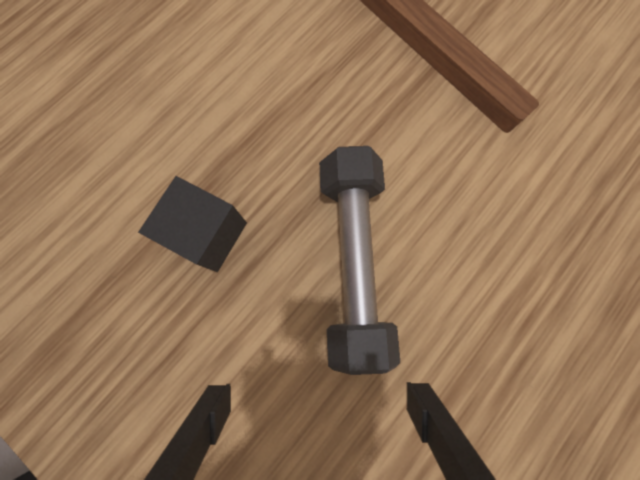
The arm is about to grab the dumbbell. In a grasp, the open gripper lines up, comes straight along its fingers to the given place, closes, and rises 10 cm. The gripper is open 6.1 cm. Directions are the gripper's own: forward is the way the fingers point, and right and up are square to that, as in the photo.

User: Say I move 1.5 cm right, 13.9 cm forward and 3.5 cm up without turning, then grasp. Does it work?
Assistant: Yes.
